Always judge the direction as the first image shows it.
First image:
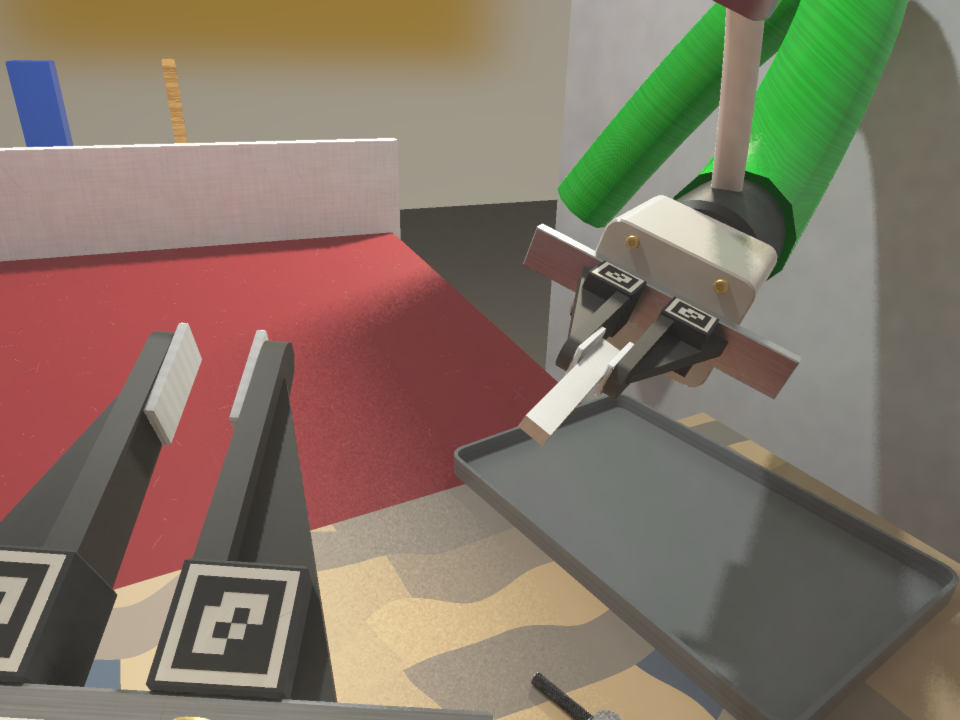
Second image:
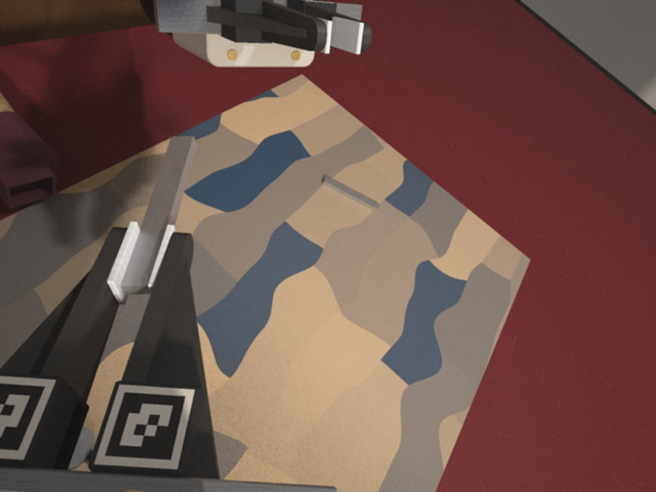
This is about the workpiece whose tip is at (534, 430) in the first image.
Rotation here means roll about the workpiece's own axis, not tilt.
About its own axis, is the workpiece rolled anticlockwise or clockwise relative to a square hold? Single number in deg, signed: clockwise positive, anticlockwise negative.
+10.2
